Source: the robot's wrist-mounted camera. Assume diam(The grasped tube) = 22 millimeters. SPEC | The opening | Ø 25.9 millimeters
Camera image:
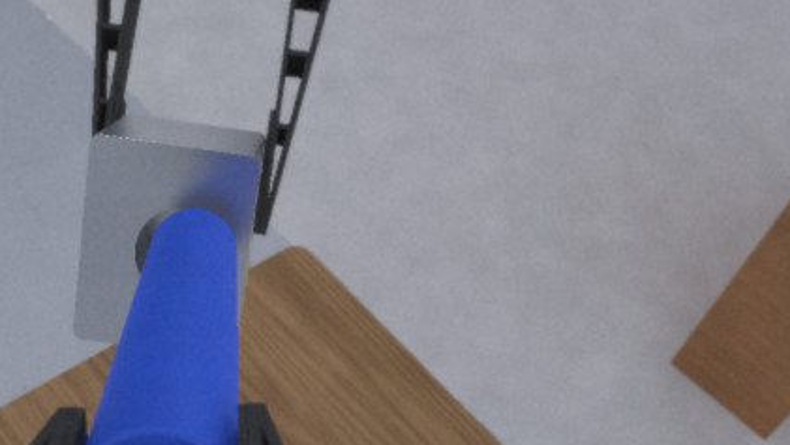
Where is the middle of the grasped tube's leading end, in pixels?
[194, 250]

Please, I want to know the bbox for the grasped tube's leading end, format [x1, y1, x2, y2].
[151, 208, 236, 291]

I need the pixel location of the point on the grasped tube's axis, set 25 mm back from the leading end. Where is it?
[189, 277]

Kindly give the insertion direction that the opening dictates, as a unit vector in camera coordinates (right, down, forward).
[0.03, -0.28, 0.96]

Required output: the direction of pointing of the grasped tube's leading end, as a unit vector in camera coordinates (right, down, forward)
[-0.03, -0.29, 0.96]

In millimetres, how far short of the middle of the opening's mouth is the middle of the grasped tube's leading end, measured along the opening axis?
12.3 mm

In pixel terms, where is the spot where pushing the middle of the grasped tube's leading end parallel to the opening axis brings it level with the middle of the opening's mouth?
[198, 239]

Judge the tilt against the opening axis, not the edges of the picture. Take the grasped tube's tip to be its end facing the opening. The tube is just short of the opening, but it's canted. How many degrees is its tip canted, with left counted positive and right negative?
+3°

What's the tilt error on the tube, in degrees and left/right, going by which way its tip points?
3° left

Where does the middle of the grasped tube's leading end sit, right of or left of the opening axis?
Right

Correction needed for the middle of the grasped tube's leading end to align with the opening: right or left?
Left

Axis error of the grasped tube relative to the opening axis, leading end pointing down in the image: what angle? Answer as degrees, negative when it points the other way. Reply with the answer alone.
-1

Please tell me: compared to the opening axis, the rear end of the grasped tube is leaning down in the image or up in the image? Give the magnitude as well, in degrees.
1 degree down

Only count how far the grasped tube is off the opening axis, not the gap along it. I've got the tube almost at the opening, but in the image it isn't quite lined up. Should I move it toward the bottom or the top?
bottom

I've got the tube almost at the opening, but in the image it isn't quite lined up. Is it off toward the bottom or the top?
top
